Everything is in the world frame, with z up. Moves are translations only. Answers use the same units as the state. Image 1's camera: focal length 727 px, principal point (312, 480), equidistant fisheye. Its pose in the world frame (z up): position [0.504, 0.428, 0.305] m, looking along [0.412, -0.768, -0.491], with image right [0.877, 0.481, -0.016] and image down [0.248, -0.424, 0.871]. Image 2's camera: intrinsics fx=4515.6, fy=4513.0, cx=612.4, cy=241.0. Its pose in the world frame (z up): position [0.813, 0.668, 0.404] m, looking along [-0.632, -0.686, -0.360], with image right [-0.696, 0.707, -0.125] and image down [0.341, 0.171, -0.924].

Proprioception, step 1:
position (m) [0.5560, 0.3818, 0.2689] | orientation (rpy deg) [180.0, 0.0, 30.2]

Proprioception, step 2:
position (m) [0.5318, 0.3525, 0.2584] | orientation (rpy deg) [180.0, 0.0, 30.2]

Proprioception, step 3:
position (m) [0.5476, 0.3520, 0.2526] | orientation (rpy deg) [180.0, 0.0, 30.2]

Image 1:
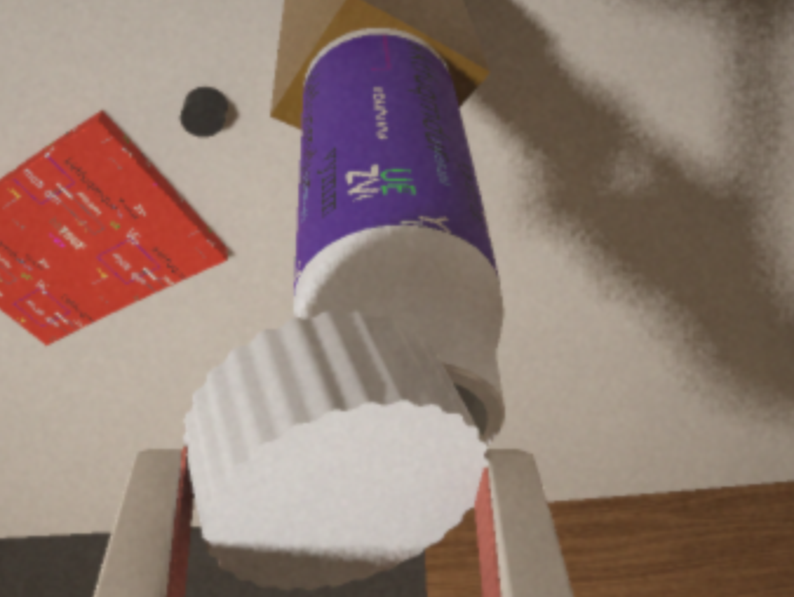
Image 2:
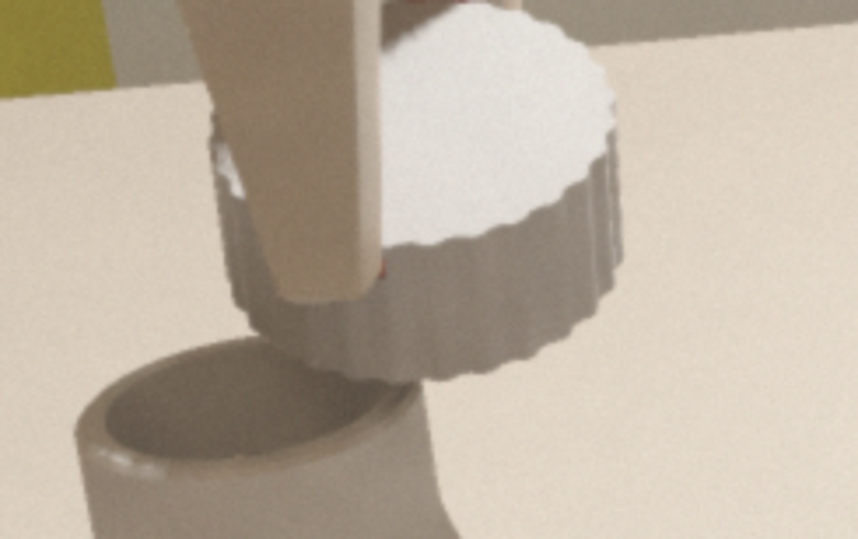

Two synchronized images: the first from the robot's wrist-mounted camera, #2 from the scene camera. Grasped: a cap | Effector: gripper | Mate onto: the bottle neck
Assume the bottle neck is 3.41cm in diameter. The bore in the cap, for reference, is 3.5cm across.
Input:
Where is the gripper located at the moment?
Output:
[0.5476, 0.3520, 0.2526]

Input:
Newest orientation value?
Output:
[180.0, 0.0, 30.2]

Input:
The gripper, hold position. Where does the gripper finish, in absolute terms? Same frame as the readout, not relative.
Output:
[0.5476, 0.3520, 0.2526]

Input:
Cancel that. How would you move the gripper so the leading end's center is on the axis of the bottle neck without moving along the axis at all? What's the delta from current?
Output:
[0.0203, -0.0057, 0.0000]

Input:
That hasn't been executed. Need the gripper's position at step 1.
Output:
[0.5560, 0.3818, 0.2689]
